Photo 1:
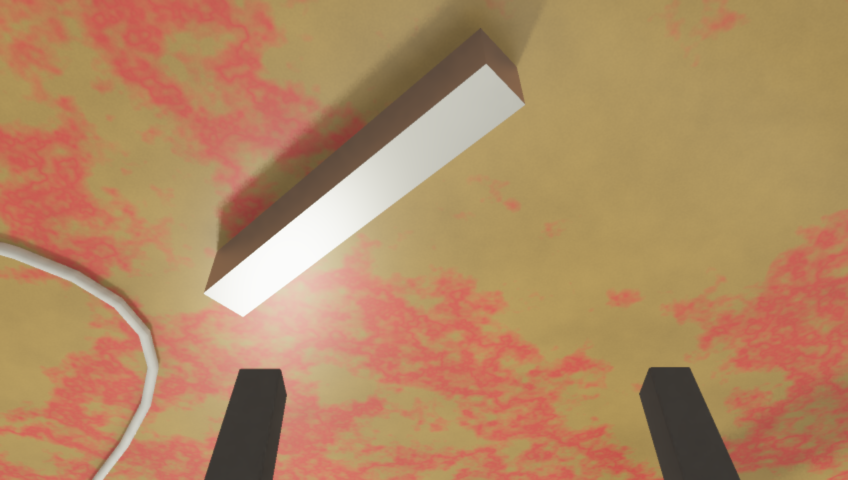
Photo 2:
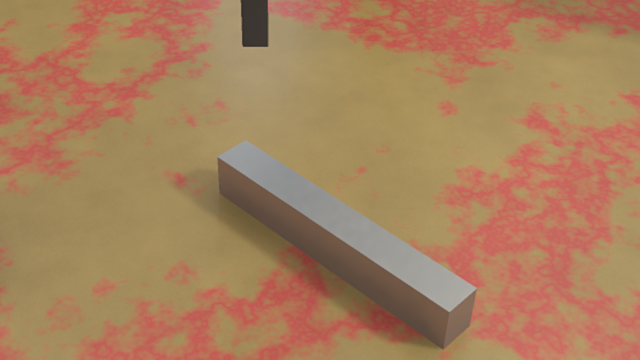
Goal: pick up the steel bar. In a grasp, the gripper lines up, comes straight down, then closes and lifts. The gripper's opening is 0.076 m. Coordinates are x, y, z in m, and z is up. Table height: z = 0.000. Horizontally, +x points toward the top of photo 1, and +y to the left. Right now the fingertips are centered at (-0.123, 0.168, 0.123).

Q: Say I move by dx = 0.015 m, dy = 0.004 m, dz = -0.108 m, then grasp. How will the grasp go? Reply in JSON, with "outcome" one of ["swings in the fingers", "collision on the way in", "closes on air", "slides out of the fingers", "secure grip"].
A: {"outcome": "slides out of the fingers"}

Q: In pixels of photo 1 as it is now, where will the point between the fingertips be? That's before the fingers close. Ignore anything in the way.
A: (436, 67)

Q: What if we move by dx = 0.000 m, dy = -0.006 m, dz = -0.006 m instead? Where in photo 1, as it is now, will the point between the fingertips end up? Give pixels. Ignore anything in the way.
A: (490, 359)

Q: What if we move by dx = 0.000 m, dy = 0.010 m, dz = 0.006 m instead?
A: (416, 406)
